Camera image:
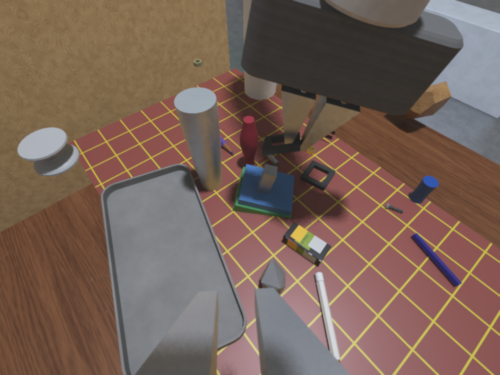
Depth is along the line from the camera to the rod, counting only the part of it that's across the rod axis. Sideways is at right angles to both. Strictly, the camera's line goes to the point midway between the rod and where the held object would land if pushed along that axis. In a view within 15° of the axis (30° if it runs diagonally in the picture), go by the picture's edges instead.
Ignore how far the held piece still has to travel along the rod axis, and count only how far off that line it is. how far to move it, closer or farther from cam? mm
farther, 3.1 mm
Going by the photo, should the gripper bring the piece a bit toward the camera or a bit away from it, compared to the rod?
A bit away from the camera, 3.1 mm.
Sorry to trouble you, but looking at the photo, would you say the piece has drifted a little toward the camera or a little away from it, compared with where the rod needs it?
toward
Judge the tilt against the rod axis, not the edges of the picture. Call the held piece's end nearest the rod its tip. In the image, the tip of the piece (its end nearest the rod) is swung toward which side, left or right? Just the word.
right
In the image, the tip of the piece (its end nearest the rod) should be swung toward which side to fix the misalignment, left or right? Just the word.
left
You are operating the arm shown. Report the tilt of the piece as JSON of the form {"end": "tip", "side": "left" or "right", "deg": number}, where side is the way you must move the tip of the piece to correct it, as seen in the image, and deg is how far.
{"end": "tip", "side": "left", "deg": 29}
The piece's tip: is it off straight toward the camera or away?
Toward, by 19°.
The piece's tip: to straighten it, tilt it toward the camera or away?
Away, by 19°.
